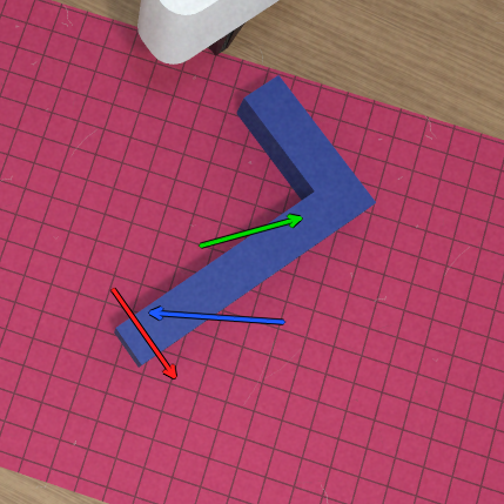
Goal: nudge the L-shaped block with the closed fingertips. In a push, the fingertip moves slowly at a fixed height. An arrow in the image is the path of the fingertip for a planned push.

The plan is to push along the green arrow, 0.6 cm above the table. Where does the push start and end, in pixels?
From [201, 245] to [299, 218]

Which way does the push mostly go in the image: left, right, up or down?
right

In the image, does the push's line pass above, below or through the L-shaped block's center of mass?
Through it

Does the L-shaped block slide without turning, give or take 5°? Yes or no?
Yes
